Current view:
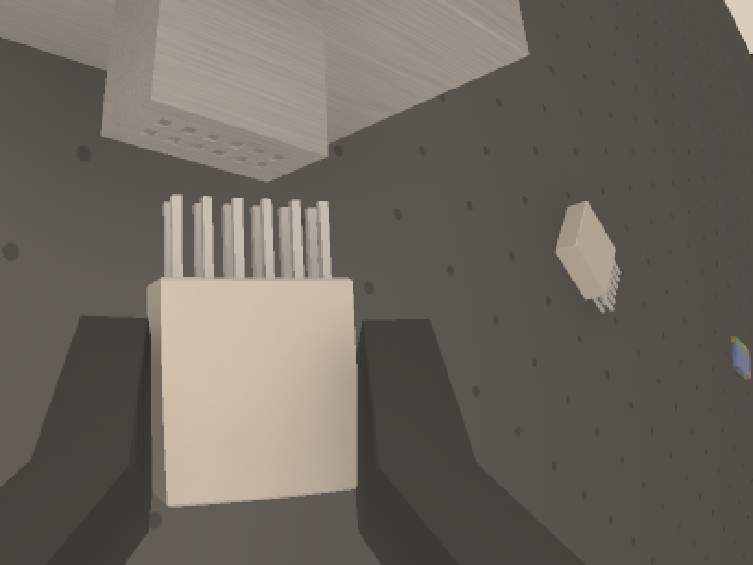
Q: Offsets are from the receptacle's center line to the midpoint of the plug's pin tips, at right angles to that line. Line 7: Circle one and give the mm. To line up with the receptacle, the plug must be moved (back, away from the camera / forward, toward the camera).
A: Back, away from the camera, 5.2 mm
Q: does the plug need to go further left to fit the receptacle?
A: yes
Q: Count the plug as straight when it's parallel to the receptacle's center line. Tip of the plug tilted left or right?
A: Left
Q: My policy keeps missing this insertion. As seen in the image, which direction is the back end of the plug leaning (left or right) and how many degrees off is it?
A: Right, 2 degrees
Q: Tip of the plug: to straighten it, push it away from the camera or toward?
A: Away
